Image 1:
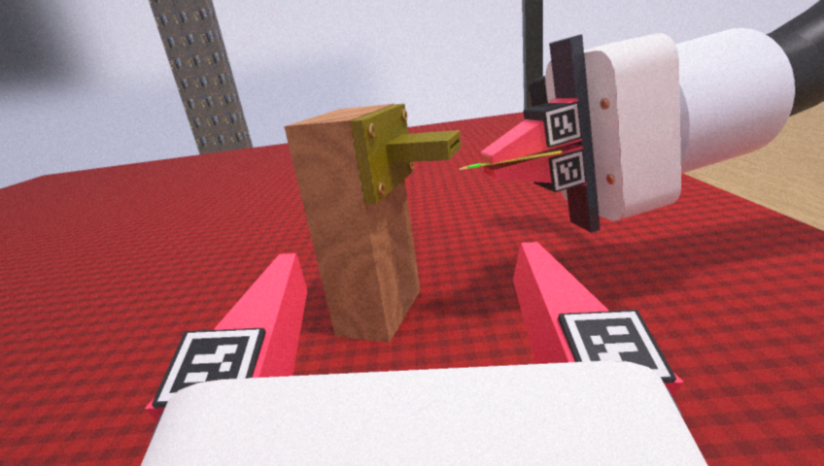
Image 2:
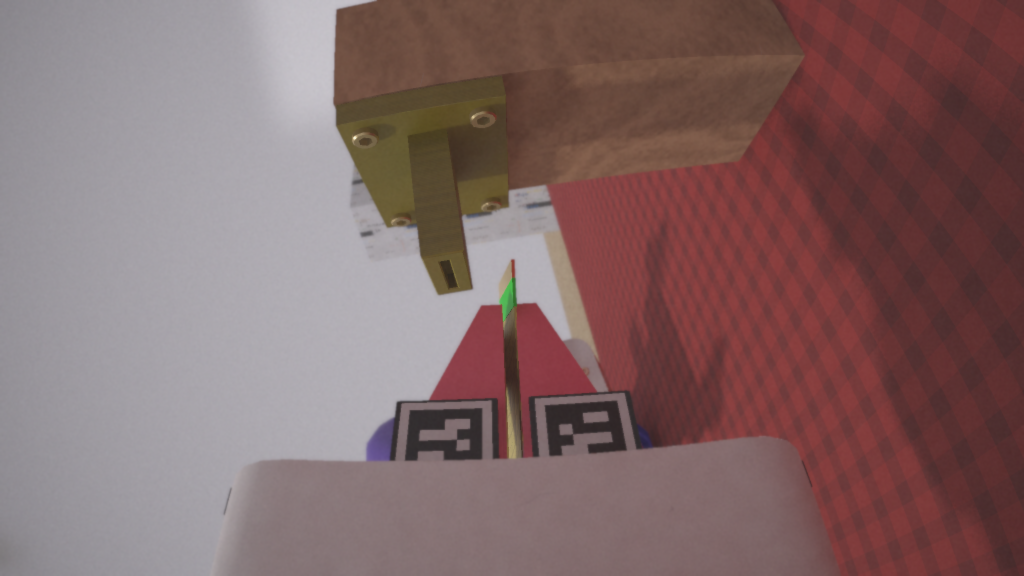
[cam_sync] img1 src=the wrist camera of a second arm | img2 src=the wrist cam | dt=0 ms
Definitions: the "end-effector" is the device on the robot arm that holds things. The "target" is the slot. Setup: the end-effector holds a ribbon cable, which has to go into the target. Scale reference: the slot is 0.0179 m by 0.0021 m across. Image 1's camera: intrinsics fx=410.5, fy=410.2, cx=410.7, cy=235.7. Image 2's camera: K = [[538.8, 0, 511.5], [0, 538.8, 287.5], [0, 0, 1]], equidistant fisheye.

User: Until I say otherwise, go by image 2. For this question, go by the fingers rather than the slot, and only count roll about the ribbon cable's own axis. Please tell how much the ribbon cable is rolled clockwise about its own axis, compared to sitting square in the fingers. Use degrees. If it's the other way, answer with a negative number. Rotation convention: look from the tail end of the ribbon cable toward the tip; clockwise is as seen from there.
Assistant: 11
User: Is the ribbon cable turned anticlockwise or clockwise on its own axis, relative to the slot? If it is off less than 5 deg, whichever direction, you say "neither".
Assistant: clockwise
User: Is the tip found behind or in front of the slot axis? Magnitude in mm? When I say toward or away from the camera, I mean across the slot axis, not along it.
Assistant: 4 mm in front
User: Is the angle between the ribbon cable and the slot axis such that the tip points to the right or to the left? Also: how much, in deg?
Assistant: 7 deg right
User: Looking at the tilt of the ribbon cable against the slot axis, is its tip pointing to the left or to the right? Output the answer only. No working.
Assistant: right
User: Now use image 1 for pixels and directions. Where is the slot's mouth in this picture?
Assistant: [455, 144]
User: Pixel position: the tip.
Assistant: [464, 167]
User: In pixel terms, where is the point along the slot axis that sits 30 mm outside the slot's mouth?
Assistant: [518, 140]
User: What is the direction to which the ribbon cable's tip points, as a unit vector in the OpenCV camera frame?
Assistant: [-0.91, 0.08, 0.42]
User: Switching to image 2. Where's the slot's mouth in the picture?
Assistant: [449, 275]
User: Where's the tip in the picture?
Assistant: [506, 272]
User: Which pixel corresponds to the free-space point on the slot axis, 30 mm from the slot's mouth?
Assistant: [469, 407]
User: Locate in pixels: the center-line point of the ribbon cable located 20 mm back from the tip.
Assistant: [510, 363]
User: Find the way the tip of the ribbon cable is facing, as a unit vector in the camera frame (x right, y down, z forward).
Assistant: [-0.05, -0.95, 0.30]
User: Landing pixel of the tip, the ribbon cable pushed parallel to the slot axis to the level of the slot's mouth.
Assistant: [504, 261]
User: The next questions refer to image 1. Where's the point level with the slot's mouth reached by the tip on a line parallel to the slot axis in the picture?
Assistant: [458, 167]
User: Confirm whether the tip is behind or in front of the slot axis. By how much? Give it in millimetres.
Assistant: 6 mm behind
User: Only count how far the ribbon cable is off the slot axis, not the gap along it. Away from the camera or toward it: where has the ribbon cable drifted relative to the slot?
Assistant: Away from it
